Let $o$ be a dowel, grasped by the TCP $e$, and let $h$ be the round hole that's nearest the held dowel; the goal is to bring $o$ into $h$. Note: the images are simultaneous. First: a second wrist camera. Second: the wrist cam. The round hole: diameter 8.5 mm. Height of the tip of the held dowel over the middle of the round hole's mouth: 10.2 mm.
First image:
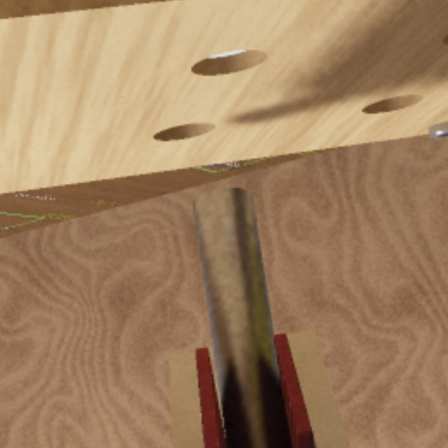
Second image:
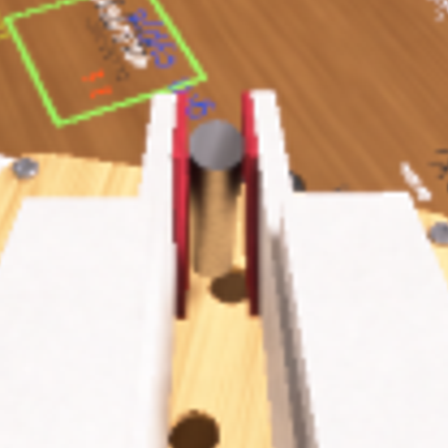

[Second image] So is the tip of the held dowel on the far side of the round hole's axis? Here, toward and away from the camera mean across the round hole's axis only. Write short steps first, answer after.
The second image: tip at [211, 256], round hole at [231, 284]
The first image: tip at [222, 201], round hole at [184, 132]
Let g be the gap along the axis, d the offset away from the second image's camera, and s the offset to the right in the second image
s ≈ -3.4 mm
In the second image it looks 4.7 mm out along the axis: 0.6 g + 0.8 d + 0.01 s = 4.7
In the first image it looks 9.6 mm out along the axis: 0.98 g + 0.22 d = 9.6
Solving: g = 10.2 mm, d = -1.7 mm
=> no
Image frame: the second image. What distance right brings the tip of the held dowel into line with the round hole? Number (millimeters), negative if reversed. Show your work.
Tip at [211, 256], round hole at [231, 284]
Gap along the axis ≈ 10.2 mm
Pushed straight in, it lands at [212, 292]
Its miss has a component of 19.2 px left
Scale that way ≈ 5.68 px/mm
Offset = 19.2 / 5.68 = 3.4 mm
=> 3.4
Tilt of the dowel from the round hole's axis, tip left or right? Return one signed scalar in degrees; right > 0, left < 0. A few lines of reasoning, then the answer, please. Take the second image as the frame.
Tip at [211, 256]
30 mm back along its center line: [215, 179]
If it were straight, that would be at [208, 134]
The difference has a component of 6.0 px right
At about 6.6 px/mm, that's 6.0 / 6.6 = 0.9 mm
Its rear end leans asin(0.9 / 30) = 2° that way, so its tip points left
=> -2
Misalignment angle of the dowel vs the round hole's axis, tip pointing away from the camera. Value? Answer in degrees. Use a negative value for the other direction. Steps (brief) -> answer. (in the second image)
Tip at [211, 256]
30 mm back along its center line: [215, 179]
If it were straight, that would be at [208, 134]
The difference has a component of 39.8 px towards the camera
At about 4.85 px/mm, that's 39.8 / 4.85 = 8.2 mm
Its rear end leans asin(8.2 / 30) = 16° that way, so its tip points away from the camera
=> 16
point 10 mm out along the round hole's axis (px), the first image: [197, 206]
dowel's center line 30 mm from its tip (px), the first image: [255, 421]
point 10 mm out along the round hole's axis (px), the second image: [230, 248]
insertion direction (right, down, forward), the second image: [0.01, 0.78, 0.63]
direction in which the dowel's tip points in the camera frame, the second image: [-0.02, 0.58, 0.82]
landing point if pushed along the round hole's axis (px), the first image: [208, 124]
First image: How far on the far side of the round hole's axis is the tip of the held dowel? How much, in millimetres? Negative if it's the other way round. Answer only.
-1.7
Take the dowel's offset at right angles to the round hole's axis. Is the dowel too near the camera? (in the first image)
Yes
